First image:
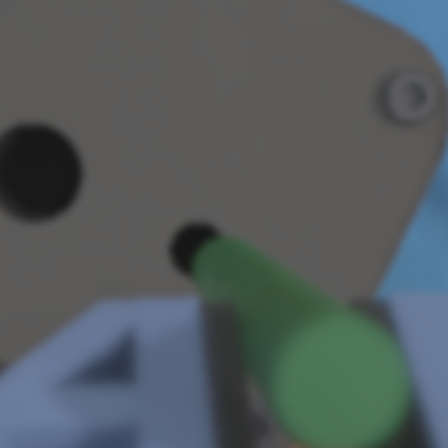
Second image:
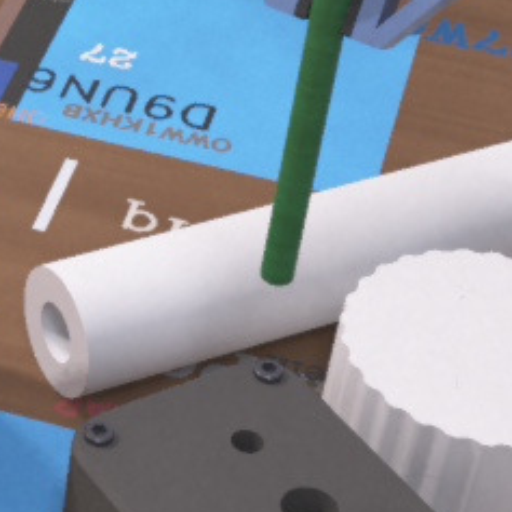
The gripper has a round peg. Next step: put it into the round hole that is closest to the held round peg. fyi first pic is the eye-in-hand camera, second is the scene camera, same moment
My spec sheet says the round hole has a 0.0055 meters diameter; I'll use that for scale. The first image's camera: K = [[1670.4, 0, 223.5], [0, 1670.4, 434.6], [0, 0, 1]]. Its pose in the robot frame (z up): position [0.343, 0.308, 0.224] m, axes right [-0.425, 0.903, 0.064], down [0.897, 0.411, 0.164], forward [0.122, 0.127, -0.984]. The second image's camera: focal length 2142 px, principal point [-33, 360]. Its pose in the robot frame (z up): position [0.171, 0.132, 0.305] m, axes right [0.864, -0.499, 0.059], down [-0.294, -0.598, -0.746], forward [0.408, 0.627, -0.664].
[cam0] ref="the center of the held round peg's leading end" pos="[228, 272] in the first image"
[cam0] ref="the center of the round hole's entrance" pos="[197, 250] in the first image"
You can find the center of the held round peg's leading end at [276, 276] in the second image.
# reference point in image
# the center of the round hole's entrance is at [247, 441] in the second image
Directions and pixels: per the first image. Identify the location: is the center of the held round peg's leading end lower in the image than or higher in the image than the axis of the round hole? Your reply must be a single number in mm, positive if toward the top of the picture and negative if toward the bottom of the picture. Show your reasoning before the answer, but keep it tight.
Leading end at [228, 272], round hole at [197, 250]
Gap along the axis ≈ 34.4 mm
Pushed straight in, it lands at [203, 247]
Its miss has a component of 3.4 px toward the top of the picture
Scale that way ≈ 10.78 px/mm
Offset = 3.4 / 10.78 = 0.3 mm
Final answer: +0.3

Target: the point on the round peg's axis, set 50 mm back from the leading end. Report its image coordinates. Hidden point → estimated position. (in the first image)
[304, 351]

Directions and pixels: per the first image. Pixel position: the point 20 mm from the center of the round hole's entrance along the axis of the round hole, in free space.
[209, 264]

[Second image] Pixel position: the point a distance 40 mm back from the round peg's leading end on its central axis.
[321, 53]

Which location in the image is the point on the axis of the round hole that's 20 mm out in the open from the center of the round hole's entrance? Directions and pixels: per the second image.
[266, 348]

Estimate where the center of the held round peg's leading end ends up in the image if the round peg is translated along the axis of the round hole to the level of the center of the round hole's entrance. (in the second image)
[243, 441]

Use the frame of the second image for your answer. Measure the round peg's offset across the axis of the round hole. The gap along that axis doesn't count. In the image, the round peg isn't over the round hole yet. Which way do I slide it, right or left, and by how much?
Right, 0.6 mm

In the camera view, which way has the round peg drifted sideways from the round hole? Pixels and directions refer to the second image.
To the left
